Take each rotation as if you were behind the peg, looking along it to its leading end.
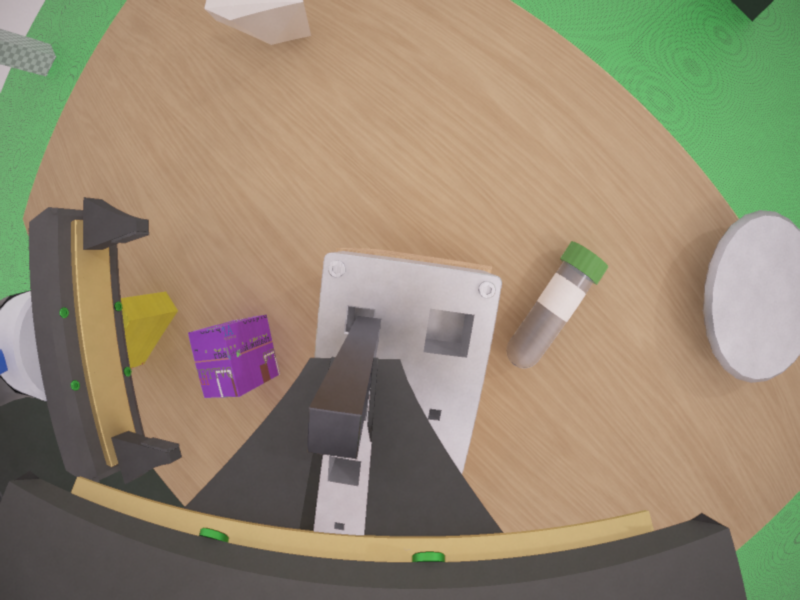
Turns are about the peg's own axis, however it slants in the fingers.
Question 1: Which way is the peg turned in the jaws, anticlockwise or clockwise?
Clockwise
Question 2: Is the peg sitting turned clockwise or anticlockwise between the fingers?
Clockwise
